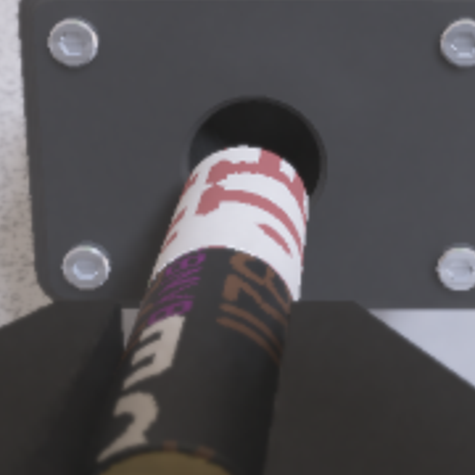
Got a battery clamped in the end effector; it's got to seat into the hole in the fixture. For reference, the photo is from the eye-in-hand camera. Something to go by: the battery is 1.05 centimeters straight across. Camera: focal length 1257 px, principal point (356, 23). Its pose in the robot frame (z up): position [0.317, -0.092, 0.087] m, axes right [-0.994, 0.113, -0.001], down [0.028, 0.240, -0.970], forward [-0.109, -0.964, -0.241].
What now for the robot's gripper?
It's lined up and straight, so guide it straight in.
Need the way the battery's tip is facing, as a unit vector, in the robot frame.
[-0.11, -0.99, -0.01]
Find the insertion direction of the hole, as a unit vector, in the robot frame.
[-0.12, -0.99, 0.00]
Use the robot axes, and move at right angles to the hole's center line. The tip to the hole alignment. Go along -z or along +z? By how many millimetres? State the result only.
0.3 mm +z
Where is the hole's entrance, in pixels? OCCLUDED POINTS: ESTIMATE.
(253, 166)
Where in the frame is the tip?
(245, 204)
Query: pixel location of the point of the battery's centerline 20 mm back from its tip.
(219, 315)
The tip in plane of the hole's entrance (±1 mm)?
no
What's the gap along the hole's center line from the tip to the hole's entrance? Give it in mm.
8.2 mm
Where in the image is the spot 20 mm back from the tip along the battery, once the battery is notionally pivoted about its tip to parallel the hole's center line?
(217, 316)
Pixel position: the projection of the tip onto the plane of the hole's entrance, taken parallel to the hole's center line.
(253, 169)
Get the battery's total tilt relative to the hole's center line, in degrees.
0
